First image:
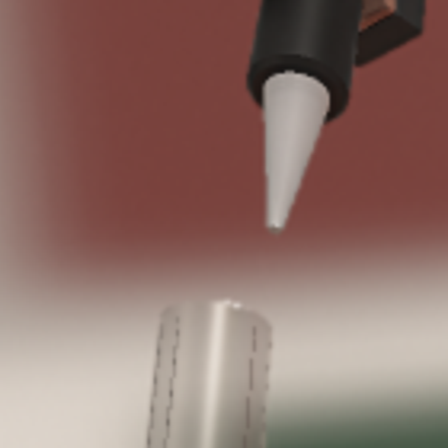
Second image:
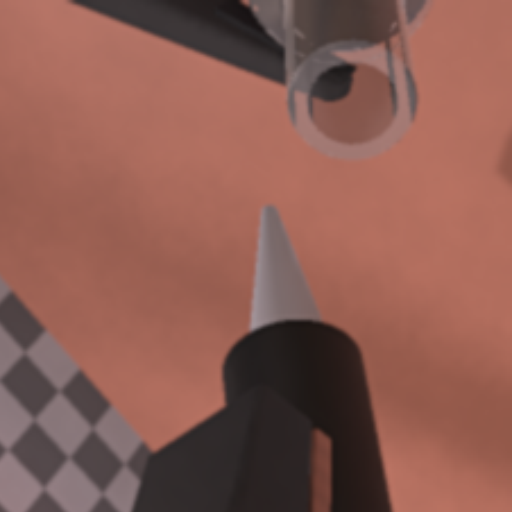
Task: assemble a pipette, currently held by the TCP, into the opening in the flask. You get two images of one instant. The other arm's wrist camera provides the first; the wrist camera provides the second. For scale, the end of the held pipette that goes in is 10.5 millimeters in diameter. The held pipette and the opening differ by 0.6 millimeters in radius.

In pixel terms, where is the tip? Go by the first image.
(275, 230)
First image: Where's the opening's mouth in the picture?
(217, 323)
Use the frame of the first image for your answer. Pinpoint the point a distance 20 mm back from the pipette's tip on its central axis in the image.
(292, 125)
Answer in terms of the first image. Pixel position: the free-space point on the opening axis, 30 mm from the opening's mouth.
(232, 157)
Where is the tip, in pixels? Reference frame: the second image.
(269, 211)
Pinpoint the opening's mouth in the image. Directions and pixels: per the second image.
(352, 104)
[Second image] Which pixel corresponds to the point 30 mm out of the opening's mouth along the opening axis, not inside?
(366, 255)
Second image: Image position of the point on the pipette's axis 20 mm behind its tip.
(286, 324)
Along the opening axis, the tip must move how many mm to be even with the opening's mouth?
11 mm
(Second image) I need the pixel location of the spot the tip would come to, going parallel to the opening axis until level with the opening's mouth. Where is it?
(269, 159)
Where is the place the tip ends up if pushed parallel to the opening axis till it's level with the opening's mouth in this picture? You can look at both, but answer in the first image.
(269, 295)
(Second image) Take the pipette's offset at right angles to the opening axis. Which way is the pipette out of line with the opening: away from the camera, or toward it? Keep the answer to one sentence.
It is out of line away from the camera.
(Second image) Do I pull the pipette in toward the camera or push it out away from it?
Pull it in toward the camera, 8 mm.
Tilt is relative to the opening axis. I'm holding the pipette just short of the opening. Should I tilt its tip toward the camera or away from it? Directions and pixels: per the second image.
Away from the camera.
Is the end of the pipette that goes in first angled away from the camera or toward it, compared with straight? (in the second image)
toward
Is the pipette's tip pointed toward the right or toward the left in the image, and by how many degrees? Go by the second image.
Toward the left, 5.2°
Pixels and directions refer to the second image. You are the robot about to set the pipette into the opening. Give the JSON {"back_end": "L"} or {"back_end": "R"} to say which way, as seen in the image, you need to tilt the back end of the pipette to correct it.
{"back_end": "L"}
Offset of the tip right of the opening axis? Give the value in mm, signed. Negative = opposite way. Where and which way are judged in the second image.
-11
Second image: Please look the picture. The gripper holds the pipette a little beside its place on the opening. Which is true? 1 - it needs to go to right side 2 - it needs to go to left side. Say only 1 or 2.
1
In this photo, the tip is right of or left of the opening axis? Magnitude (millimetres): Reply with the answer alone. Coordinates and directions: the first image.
7 mm right
